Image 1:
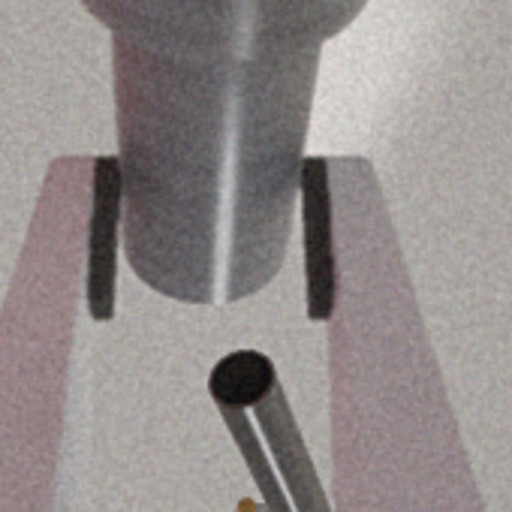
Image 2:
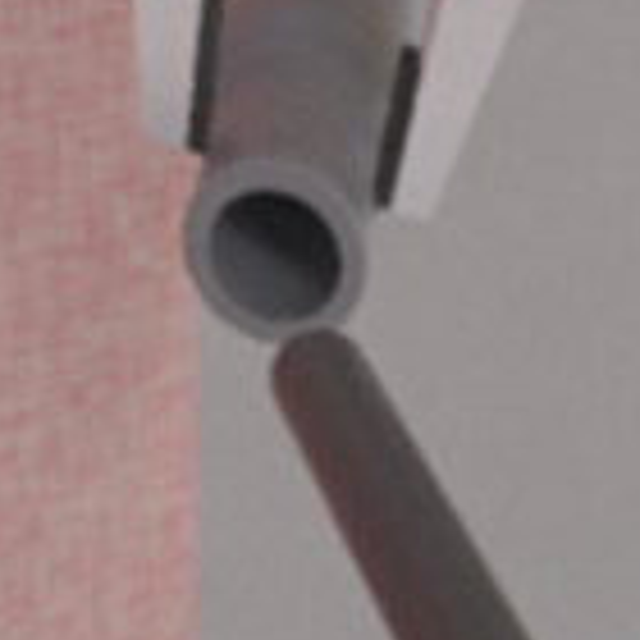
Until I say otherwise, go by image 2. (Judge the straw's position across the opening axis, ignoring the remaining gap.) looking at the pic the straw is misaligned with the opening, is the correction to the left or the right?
to the left

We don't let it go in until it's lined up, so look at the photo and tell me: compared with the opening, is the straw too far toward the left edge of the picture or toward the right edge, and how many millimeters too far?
Toward the right edge, 5.4 mm

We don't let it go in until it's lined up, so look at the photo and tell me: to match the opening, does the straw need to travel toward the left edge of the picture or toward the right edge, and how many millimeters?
Toward the left edge, 5.4 mm

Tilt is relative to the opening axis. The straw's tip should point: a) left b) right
b

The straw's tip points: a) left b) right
a

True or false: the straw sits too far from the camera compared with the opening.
False

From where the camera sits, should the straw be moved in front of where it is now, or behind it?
behind

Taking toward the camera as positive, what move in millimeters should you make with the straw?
-1.8 mm
